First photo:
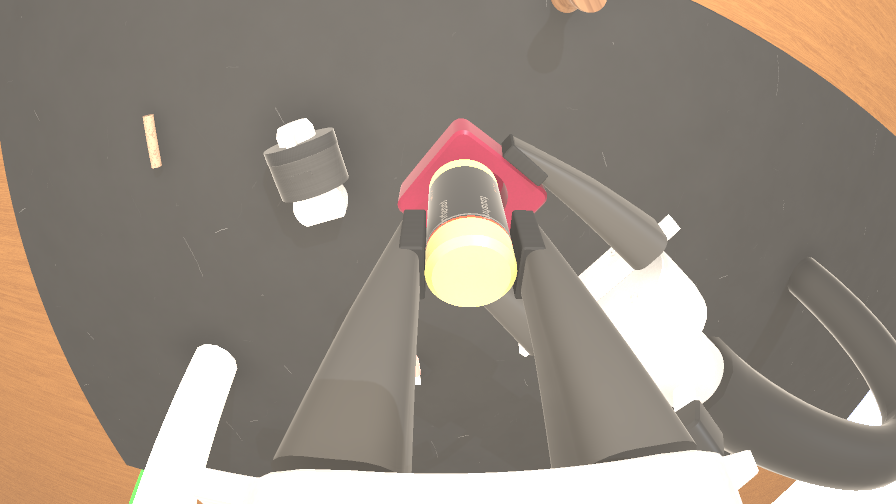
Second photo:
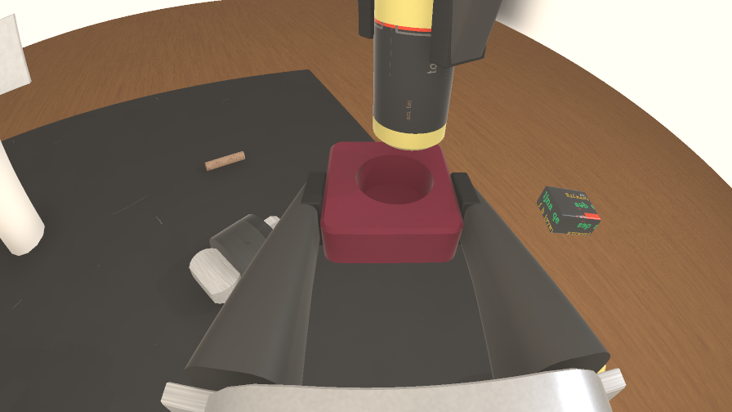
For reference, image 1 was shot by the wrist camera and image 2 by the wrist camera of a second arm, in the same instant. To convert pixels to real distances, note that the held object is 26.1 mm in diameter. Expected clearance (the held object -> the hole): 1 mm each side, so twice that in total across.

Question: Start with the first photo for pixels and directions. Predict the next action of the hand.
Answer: Shift the held object 4 mm right and 11 mm away from the camera. Then push it straight in.
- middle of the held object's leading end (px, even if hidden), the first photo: [463, 188]
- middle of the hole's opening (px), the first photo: [474, 198]
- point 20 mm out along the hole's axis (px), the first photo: [478, 223]
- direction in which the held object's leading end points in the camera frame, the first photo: [-0.01, -0.58, 0.82]
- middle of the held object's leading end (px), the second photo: [408, 133]
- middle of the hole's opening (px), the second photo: [394, 177]
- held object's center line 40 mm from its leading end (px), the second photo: [416, 26]
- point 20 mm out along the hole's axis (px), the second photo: [398, 130]
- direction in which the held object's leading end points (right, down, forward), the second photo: [0.00, 0.73, 0.69]
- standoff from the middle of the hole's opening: 12 mm
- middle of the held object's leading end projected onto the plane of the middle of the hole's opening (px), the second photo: [406, 159]
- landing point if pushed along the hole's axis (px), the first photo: [462, 175]
